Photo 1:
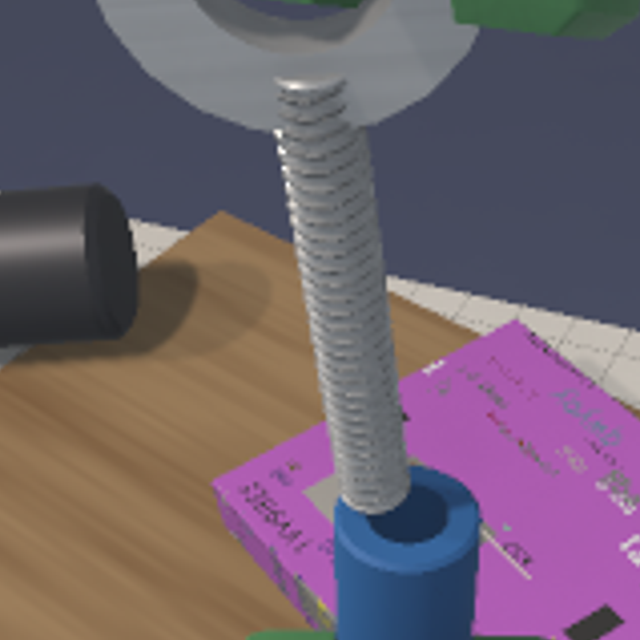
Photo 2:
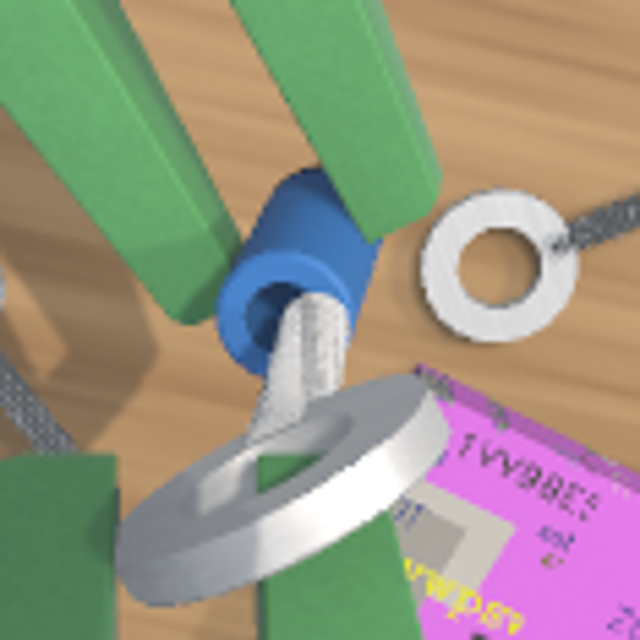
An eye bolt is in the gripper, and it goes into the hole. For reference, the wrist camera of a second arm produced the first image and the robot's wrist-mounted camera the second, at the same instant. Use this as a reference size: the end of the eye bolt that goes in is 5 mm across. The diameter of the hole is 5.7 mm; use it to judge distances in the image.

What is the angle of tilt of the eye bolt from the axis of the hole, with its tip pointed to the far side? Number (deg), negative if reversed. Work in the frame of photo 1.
+3
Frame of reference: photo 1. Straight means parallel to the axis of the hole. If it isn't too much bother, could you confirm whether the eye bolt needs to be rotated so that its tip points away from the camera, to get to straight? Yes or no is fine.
No
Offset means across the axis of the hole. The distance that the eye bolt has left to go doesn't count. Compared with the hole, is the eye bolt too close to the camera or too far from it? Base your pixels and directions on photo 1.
Too far
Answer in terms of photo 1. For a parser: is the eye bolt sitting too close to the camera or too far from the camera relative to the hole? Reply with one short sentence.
It is too far from the camera.
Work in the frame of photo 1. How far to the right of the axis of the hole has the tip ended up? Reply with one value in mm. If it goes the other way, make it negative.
-2.2
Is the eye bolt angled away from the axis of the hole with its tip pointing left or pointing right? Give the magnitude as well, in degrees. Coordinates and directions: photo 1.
6° right
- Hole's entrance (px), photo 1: (407, 513)
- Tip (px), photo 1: (375, 488)
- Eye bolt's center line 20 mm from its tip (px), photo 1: (338, 246)
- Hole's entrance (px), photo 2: (283, 319)
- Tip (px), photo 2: (316, 325)
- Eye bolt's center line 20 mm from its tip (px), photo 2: (298, 399)
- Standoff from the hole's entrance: 1.1 mm
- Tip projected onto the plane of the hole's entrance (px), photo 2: (318, 319)
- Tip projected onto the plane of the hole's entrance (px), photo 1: (375, 500)
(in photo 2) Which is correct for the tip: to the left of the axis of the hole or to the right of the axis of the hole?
Right
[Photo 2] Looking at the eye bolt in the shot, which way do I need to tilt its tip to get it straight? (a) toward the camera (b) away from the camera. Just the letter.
a
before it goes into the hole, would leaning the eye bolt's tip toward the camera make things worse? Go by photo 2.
no
